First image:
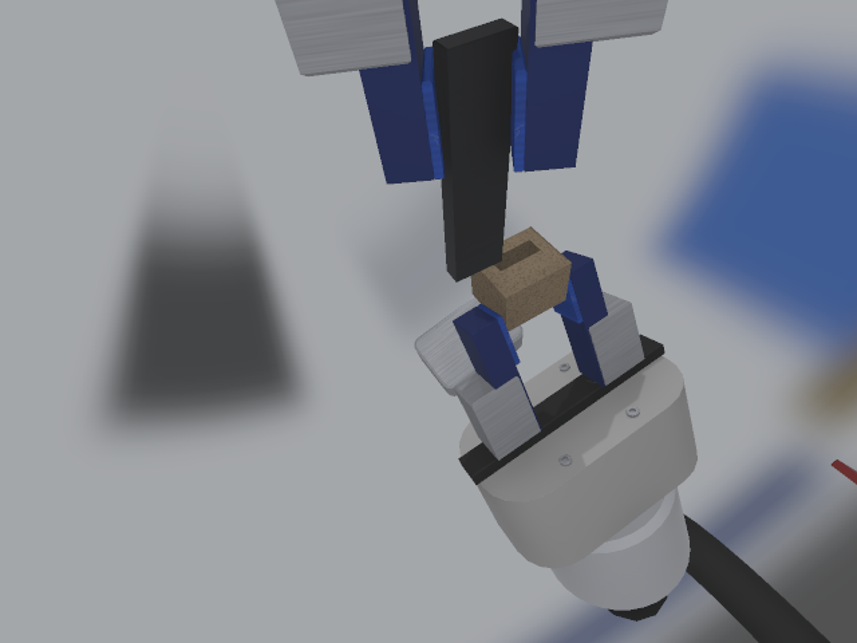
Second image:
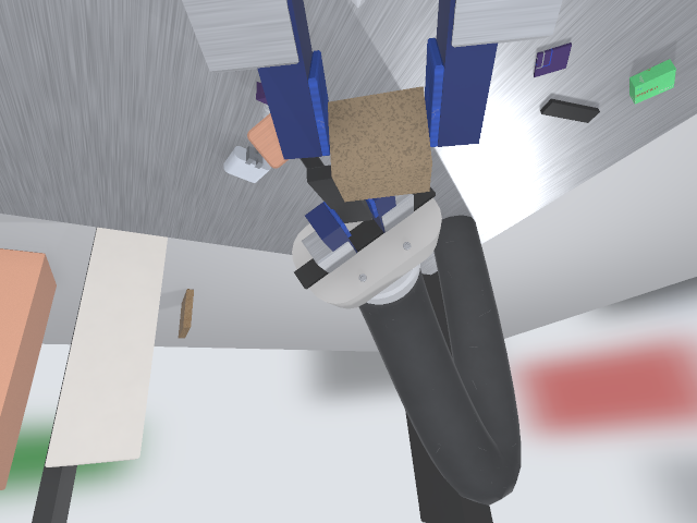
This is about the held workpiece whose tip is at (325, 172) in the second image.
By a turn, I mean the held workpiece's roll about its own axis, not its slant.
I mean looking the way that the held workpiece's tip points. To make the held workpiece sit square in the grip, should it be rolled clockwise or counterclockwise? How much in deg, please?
Clockwise, 31.0 degrees
